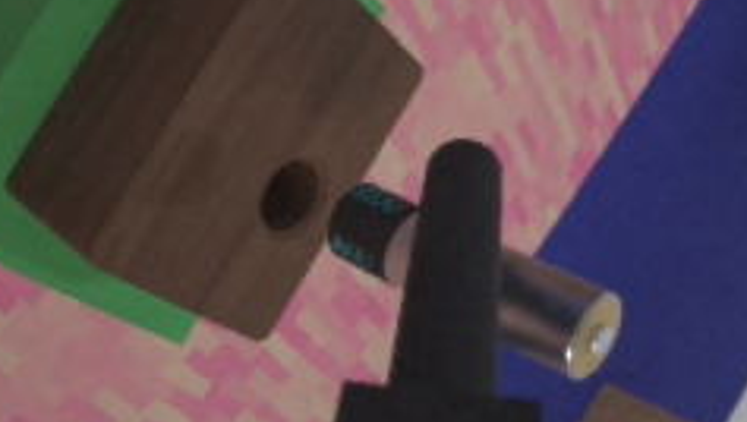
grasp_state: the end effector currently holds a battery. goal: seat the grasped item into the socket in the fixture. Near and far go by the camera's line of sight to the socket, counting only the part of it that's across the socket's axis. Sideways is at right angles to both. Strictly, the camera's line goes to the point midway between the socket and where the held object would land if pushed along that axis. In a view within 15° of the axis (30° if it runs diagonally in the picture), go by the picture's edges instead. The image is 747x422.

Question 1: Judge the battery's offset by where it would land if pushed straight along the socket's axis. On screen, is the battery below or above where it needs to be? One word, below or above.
above
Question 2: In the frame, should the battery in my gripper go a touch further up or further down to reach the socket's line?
down
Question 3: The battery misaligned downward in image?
No
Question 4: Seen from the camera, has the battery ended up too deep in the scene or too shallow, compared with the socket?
Too shallow
